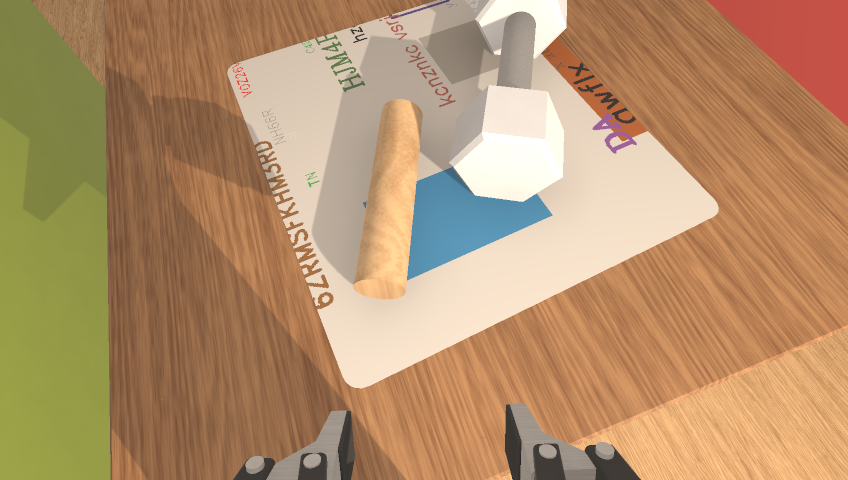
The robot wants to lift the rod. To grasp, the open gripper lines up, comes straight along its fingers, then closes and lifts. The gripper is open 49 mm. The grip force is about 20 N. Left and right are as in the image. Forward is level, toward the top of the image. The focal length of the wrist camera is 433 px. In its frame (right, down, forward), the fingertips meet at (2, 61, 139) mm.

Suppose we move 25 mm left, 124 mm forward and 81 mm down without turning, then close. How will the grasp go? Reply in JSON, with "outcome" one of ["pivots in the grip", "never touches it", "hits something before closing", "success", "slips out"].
{"outcome": "success"}

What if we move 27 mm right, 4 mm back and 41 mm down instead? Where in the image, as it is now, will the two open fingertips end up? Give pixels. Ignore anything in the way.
(435, 453) and (558, 448)

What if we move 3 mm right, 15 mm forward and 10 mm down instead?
(368, 391) and (505, 386)

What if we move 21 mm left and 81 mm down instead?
(337, 448) and (437, 444)

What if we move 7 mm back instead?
(351, 456) and (507, 450)

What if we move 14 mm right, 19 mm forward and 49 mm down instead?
(405, 397) and (516, 392)

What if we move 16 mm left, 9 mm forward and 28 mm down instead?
(325, 413) and (451, 408)

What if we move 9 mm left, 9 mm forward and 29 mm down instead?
(342, 416) and (467, 411)
